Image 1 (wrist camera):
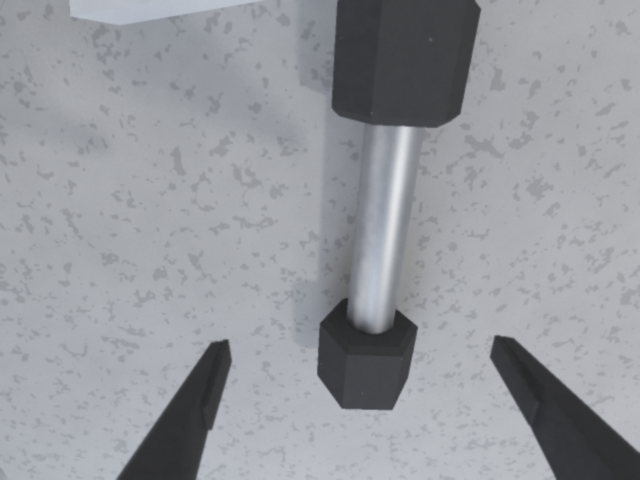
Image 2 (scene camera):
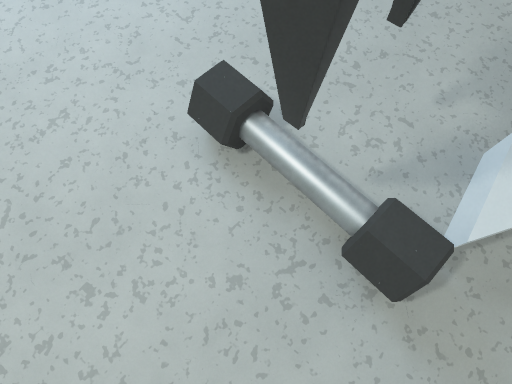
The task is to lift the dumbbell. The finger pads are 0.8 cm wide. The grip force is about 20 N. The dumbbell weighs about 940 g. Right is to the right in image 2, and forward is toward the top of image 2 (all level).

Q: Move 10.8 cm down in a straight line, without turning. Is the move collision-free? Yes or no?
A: No
